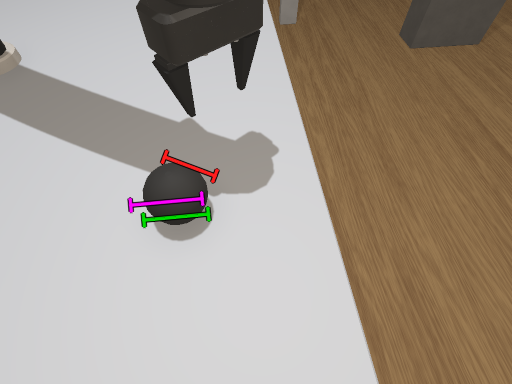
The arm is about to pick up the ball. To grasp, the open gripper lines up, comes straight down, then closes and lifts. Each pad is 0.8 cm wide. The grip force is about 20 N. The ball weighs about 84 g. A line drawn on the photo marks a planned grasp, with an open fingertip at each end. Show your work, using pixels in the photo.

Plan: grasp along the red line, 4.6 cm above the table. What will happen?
Open fingertips: (164, 156) and (214, 175)
Way in: clear.
The fingers overlap it by 0.7 cm from their tips.
They meet a corner or a slope.
That's too steep for friction to hold.
Answer: It slips out as the fingers close.
